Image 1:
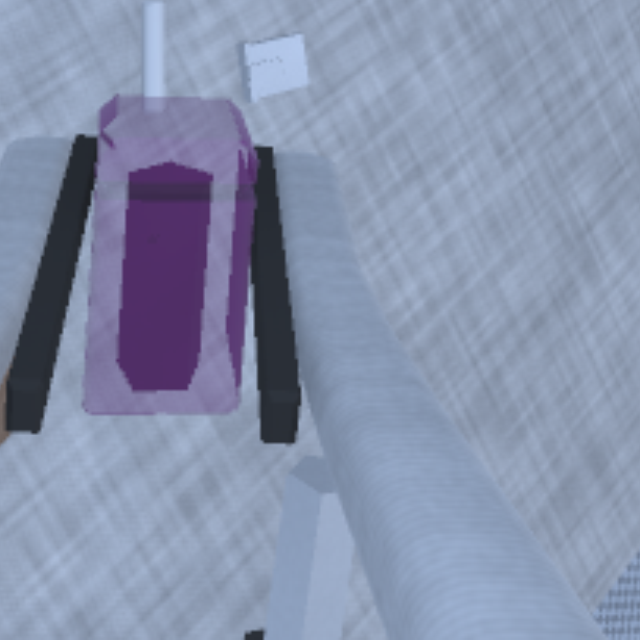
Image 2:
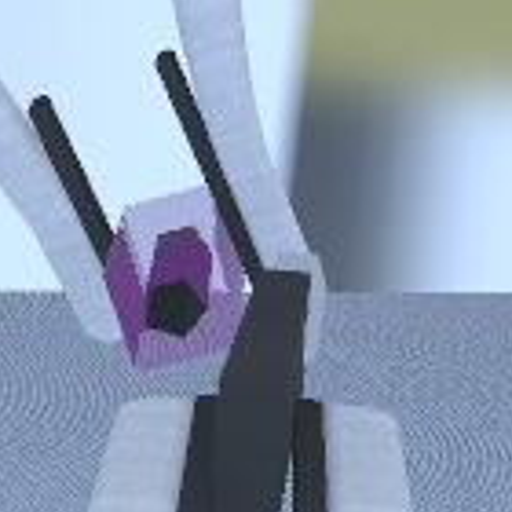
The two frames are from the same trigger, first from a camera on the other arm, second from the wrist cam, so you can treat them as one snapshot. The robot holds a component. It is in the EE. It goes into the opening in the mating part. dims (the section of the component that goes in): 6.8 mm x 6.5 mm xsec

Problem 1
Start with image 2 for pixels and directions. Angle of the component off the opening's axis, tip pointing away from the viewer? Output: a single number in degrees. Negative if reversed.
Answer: +5
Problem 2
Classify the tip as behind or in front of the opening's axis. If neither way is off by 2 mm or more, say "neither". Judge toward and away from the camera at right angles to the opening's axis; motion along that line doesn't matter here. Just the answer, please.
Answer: In front
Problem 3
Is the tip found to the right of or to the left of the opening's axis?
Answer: Right
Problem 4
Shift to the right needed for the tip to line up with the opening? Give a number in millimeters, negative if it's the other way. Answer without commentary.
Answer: -14
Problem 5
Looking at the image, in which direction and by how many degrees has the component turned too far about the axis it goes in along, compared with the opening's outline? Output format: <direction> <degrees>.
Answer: clockwise 19
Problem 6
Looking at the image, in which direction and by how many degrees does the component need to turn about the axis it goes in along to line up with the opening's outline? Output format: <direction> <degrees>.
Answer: counterclockwise 19
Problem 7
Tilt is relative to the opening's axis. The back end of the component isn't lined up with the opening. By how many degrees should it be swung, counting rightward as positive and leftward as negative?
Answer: +7°
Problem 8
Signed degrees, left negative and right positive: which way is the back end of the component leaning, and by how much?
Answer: -7°
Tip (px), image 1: (325, 474)
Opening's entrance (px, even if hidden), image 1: (158, 369)
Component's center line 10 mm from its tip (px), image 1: (309, 583)
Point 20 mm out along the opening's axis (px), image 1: (145, 568)
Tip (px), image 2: (297, 276)
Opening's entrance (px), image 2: (173, 308)
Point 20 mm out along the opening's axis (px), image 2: (160, 389)
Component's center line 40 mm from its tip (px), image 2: (256, 427)
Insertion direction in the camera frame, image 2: [-0.07, -0.25, 0.97]
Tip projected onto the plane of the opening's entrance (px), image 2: (294, 248)
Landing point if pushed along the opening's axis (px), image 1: (332, 387)
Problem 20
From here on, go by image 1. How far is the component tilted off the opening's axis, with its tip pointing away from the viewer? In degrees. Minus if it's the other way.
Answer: +8
